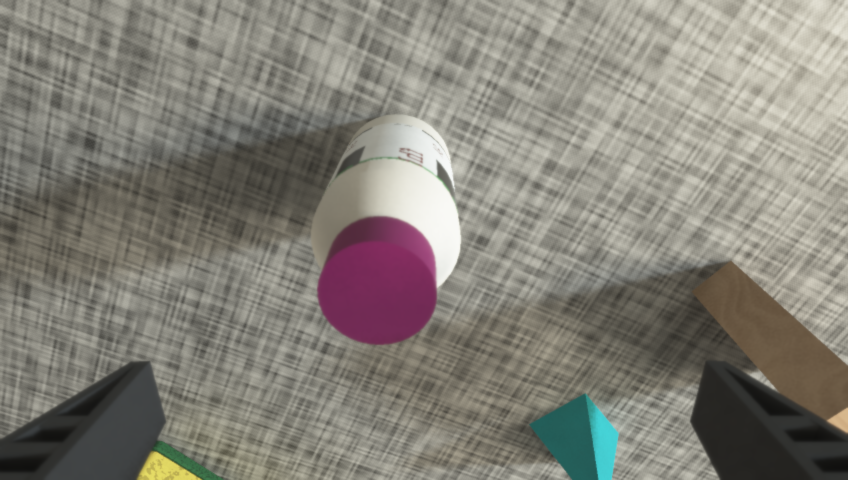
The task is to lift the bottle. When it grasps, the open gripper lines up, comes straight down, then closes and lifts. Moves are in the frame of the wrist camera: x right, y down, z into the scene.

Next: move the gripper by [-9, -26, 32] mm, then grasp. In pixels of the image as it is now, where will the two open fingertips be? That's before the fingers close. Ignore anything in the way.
[185, 256] and [601, 255]

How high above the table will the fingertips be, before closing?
83 mm

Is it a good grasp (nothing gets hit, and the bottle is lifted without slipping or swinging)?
Yes

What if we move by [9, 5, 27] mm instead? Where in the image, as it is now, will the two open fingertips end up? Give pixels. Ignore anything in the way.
[247, 381] and [678, 381]

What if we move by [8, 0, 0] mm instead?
[197, 392] and [736, 391]

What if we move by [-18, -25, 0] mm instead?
[68, 268] and [606, 267]
